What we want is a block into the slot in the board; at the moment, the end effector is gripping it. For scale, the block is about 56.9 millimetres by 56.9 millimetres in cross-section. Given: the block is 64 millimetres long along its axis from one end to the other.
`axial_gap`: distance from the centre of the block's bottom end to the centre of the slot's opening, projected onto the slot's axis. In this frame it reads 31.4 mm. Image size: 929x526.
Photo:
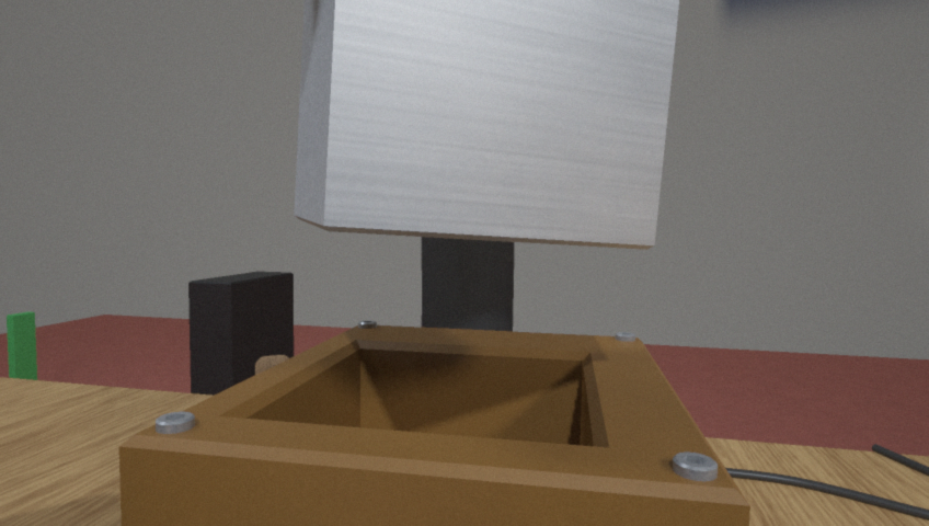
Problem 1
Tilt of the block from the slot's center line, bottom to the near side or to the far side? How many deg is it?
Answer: 1° to the far side
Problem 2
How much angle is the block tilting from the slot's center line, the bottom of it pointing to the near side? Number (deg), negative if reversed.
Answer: -1
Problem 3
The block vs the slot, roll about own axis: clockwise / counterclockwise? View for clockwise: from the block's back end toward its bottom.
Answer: counterclockwise
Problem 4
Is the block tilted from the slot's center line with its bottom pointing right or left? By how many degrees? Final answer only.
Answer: 3° left
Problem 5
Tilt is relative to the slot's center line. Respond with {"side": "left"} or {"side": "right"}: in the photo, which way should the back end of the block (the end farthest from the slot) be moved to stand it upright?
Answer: {"side": "left"}
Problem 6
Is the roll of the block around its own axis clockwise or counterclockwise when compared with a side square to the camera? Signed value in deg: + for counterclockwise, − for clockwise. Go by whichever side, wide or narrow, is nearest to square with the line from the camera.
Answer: 19
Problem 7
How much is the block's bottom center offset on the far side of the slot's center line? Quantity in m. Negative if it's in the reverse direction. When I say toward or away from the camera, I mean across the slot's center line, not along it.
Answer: -0.0042
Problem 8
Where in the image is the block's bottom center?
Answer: [448, 232]
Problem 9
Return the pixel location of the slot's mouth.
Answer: [444, 377]
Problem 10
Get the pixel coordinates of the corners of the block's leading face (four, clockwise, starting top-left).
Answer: [297, 218], [512, 232], [647, 249], [328, 231]
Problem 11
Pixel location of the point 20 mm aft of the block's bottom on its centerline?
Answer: [455, 133]
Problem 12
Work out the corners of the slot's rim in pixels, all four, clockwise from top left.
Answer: [235, 413], [360, 341], [582, 353], [595, 441]
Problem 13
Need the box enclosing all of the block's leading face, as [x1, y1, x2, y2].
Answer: [297, 218, 647, 249]
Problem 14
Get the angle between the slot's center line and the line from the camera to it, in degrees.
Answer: 74
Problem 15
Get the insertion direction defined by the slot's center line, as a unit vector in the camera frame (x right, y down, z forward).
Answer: [-0.01, 1.00, 0.07]
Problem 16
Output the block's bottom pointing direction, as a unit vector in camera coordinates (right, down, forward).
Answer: [-0.07, 0.99, 0.08]
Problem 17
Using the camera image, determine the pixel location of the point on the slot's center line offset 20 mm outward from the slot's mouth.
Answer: [445, 285]
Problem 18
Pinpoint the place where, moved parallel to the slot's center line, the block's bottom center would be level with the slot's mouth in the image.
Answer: [446, 382]
